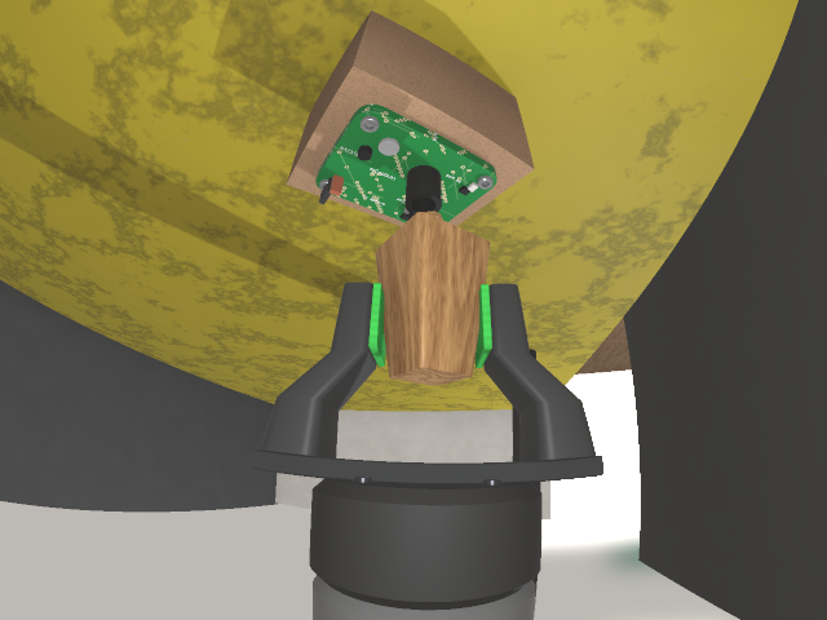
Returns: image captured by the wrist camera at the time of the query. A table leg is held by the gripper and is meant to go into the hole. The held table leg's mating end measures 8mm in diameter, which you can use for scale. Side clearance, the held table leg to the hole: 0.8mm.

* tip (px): [431, 217]
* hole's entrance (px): [423, 205]
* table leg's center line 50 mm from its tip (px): [430, 347]
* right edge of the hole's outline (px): [436, 205]
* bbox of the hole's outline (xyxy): [410, 197, 436, 213]
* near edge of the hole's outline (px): [423, 197]
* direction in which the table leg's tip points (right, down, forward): [0.03, -0.92, 0.39]
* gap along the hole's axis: 0.0039 m
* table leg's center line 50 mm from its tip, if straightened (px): [430, 347]
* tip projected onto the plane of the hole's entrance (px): [431, 208]
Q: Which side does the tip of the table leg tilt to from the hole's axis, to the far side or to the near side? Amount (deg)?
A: 0°
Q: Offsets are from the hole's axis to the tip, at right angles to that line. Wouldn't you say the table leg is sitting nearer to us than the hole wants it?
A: No
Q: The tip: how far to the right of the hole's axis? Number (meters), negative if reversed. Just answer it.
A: 0.0031
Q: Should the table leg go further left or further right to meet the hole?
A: left
